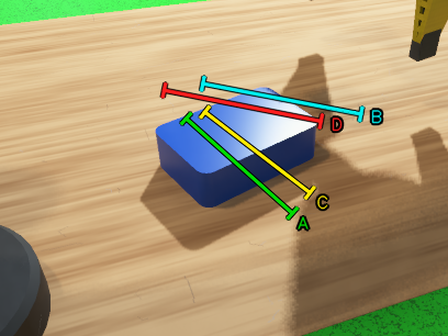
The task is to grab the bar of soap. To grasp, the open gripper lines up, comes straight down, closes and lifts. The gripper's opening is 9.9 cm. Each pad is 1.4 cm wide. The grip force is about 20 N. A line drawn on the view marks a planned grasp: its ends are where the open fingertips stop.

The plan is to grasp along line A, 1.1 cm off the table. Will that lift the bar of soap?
Yes.
